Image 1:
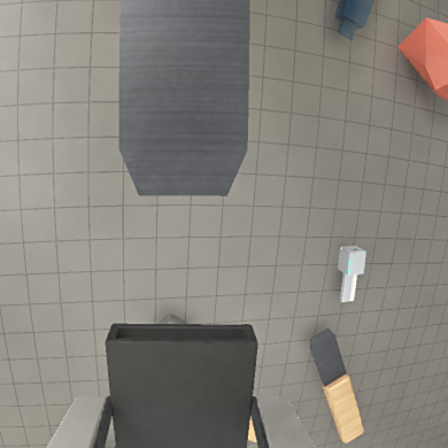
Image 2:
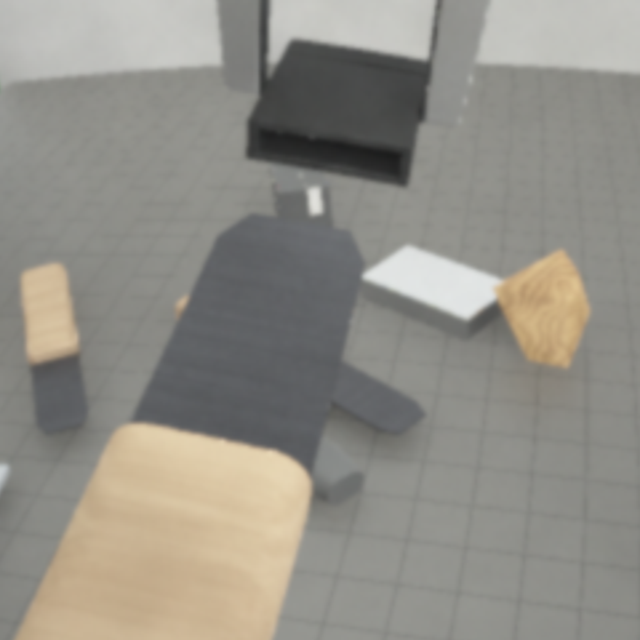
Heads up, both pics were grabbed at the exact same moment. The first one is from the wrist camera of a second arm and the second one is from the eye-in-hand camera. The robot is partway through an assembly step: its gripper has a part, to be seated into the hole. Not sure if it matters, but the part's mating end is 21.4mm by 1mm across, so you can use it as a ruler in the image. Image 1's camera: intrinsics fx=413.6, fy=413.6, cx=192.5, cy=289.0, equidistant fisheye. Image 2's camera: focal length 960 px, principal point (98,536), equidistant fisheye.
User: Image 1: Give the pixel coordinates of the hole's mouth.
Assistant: (181,332)
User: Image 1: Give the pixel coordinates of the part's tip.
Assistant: (182,195)
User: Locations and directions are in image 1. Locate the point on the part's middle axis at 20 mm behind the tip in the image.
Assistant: (184,78)
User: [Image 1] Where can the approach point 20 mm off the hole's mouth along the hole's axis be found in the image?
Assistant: (182,230)
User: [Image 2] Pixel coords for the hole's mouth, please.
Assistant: (327,152)
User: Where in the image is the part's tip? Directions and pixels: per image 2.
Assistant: (300,222)
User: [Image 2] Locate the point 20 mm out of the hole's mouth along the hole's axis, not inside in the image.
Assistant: (307,209)
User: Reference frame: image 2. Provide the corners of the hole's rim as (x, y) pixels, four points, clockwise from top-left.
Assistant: (256,128), (402,154), (398,178), (255,152)
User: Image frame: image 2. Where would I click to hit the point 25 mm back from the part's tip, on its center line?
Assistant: (265,321)
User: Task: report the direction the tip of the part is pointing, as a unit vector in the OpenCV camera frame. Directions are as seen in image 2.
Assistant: [0.33, -0.75, 0.58]
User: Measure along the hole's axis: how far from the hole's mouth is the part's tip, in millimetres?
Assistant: 26.4 mm
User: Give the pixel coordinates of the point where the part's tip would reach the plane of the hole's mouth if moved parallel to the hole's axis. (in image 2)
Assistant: (328,145)
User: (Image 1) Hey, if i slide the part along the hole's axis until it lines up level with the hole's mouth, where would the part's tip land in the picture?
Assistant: (181,335)
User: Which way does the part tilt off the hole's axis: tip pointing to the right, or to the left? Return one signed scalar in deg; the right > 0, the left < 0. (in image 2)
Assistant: 0
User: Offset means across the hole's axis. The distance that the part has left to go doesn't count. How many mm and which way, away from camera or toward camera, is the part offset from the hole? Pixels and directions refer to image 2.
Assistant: 1.4 mm toward the camera.
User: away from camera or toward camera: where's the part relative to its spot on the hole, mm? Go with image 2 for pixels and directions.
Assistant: toward camera, 1.4 mm
